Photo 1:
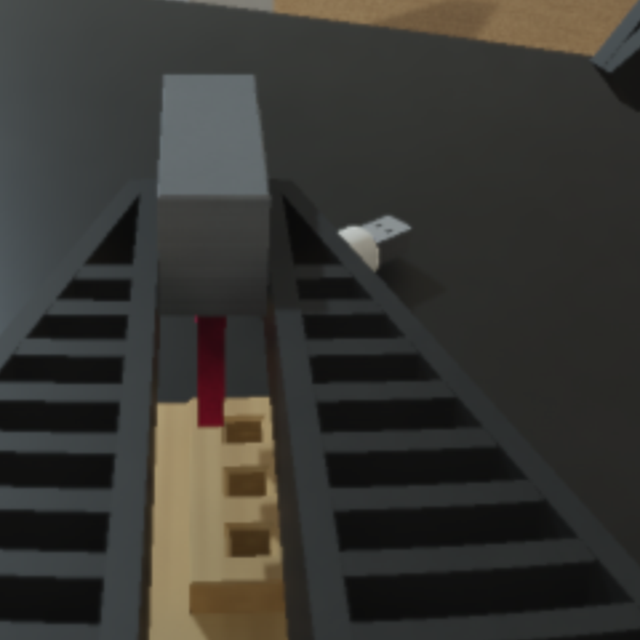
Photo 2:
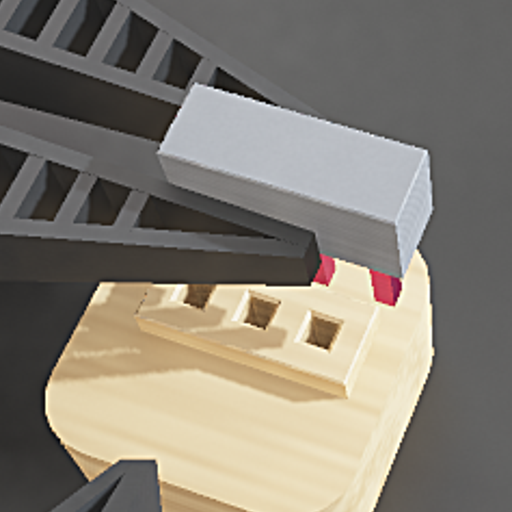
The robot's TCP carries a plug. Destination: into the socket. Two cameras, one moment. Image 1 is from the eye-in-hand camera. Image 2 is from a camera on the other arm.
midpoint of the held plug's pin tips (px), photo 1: (209, 367)
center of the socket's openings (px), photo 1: (247, 481)
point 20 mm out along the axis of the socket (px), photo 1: (247, 367)
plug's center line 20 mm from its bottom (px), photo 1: (210, 247)
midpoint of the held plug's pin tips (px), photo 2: (322, 274)
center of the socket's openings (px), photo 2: (256, 310)
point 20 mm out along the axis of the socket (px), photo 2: (239, 253)
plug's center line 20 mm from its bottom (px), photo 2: (307, 214)
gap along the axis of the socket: 11.7 mm
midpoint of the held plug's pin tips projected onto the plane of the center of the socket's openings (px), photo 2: (329, 306)
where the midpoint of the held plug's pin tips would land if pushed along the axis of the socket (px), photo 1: (210, 430)
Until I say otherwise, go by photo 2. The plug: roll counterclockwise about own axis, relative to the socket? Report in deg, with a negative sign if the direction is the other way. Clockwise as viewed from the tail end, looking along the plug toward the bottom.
0
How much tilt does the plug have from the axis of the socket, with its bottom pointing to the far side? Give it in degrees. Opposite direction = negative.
1
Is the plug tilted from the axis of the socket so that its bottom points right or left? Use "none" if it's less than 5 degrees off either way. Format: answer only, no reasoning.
none
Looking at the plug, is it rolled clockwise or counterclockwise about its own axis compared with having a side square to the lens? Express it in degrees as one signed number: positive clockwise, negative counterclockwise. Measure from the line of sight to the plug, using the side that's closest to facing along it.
35
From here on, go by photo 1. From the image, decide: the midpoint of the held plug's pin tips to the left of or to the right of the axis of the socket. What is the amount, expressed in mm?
left, 5.2 mm
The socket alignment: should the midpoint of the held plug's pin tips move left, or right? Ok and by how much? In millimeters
right, 5.2 mm
